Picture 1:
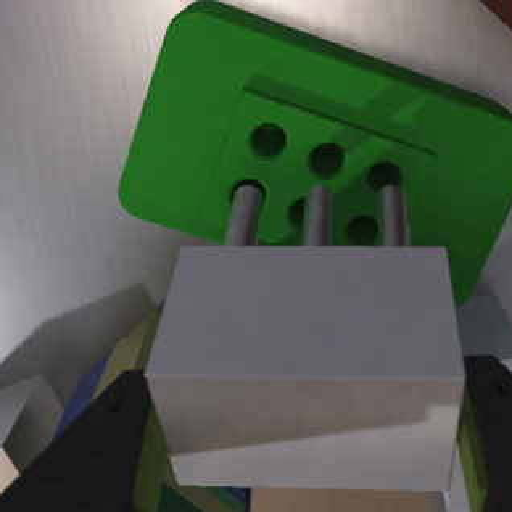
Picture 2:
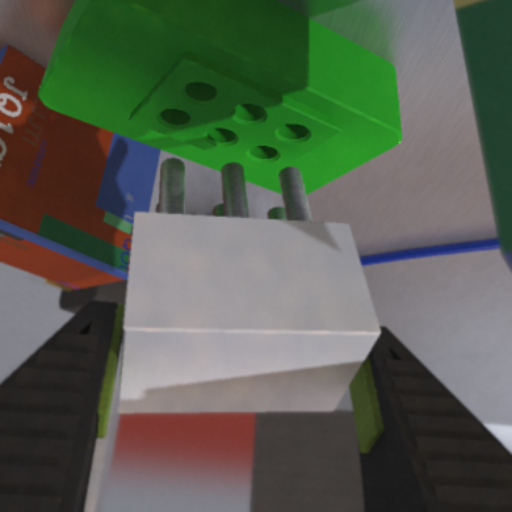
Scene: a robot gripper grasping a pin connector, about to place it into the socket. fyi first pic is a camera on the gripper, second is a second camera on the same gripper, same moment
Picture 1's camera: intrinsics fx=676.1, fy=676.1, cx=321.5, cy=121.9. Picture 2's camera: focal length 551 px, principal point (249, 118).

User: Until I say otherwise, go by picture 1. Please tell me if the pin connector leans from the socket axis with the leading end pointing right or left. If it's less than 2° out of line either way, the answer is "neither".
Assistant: Right
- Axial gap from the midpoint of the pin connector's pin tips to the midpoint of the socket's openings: 0.0162 m
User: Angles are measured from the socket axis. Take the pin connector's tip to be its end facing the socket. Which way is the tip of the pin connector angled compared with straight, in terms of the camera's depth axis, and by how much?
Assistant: Toward the camera, 18°
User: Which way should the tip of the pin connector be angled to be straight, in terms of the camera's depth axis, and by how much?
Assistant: Away from the camera, 18°
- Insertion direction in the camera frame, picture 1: [-0.05, -0.28, 0.96]
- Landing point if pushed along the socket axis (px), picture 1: (316, 187)
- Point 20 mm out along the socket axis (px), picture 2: (225, 208)
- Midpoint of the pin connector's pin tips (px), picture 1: (321, 222)
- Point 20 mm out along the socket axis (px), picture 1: (322, 231)
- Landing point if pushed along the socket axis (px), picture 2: (234, 126)
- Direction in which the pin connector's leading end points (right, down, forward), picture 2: [-0.09, -0.62, 0.78]
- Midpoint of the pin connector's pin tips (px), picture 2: (227, 191)
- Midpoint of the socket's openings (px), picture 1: (317, 187)
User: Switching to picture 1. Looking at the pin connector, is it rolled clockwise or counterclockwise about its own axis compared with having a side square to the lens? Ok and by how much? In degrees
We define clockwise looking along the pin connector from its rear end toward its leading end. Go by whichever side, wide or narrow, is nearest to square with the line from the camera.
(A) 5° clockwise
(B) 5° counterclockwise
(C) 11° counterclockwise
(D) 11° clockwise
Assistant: B
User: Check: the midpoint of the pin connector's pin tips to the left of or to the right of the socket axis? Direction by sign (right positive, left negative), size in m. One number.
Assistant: -0.0001
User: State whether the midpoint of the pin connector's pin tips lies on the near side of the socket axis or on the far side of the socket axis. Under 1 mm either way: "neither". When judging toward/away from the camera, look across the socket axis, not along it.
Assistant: neither
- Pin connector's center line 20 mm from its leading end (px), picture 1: (315, 315)
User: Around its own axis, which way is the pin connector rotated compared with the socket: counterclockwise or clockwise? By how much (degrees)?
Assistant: 22° counterclockwise
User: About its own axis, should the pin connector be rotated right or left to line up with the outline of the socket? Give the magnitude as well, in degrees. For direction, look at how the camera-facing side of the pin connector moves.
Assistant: 22° right
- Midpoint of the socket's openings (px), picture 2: (234, 126)
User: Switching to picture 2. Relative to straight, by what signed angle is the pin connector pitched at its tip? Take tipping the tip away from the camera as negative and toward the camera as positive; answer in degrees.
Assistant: -18°
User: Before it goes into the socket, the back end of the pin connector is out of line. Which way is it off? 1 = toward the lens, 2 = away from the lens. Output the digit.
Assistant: 1
